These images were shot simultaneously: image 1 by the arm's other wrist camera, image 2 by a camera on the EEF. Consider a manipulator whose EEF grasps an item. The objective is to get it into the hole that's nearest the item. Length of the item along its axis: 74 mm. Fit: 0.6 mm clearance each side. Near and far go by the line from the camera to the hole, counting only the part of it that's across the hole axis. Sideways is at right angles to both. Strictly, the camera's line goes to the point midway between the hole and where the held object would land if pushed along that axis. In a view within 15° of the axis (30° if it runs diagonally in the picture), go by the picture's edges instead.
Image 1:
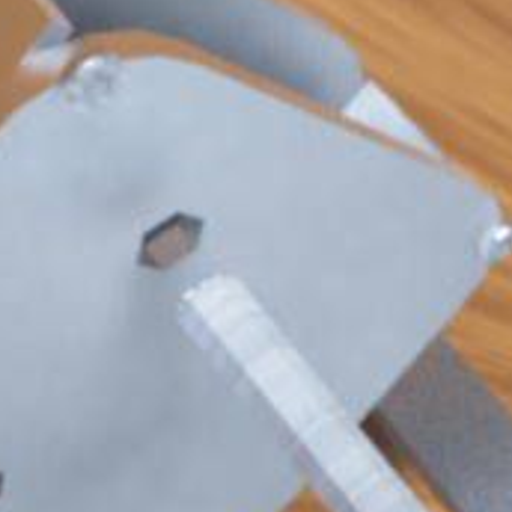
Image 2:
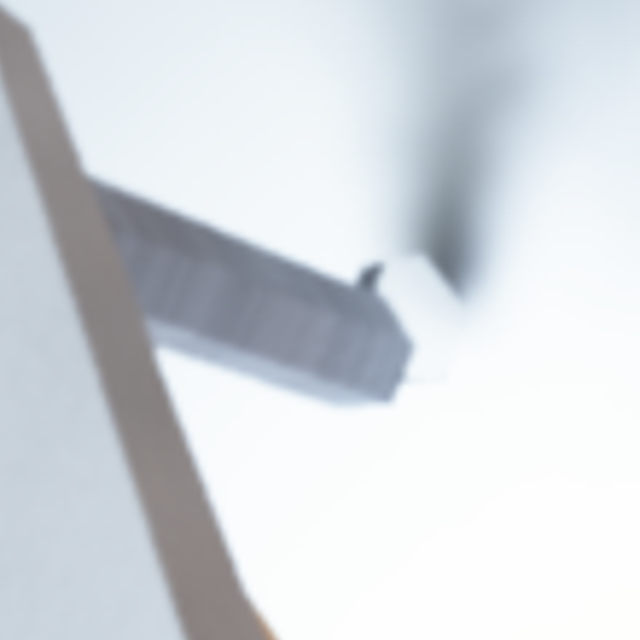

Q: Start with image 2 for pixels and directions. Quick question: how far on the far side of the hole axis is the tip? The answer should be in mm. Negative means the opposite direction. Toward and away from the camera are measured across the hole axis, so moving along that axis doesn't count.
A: -0.7
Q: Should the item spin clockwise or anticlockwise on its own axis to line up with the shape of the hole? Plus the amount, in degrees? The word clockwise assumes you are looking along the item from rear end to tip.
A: 1° anticlockwise
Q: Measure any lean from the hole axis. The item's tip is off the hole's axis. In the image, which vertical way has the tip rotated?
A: Down
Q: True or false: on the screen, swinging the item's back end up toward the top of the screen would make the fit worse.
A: True
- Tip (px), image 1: [203, 293]
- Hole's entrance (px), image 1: [170, 241]
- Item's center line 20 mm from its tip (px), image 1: [314, 431]
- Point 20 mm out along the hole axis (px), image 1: [261, 360]
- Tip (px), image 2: [363, 353]
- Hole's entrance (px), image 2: [403, 321]
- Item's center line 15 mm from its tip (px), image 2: [247, 310]
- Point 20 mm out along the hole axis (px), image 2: [281, 347]
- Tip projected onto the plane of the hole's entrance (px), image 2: [418, 341]
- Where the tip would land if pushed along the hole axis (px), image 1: [161, 239]
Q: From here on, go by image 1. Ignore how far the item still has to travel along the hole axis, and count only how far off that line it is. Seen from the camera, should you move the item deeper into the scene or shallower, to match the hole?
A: Deeper
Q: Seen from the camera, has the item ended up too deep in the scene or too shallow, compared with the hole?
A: Too shallow
